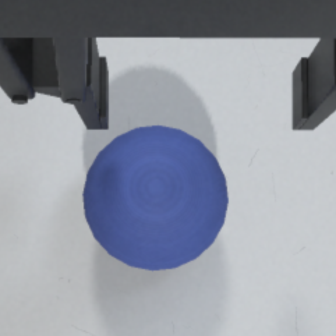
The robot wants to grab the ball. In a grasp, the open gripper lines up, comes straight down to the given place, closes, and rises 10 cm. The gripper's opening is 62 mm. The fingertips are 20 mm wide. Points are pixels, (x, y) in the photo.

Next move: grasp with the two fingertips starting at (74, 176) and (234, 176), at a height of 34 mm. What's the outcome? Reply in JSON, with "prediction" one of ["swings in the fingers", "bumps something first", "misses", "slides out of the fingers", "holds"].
{"prediction": "holds"}
